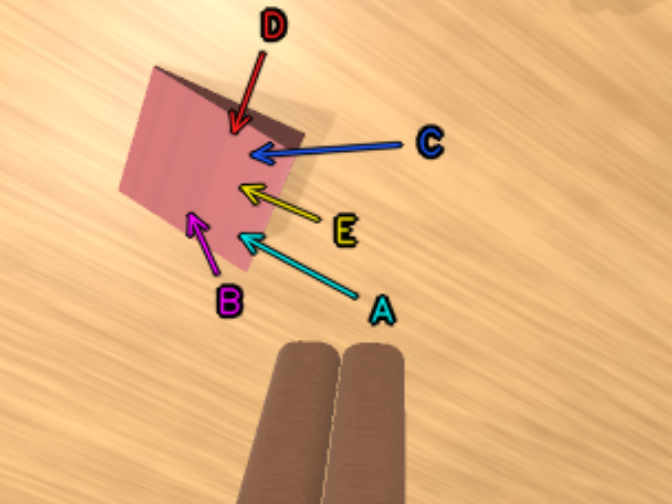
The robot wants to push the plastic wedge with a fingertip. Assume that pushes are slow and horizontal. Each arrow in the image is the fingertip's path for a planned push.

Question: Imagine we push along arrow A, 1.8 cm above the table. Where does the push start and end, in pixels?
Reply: From (355, 296) to (242, 236)

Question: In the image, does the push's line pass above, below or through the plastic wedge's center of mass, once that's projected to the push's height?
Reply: Below it

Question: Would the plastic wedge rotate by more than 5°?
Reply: Yes.
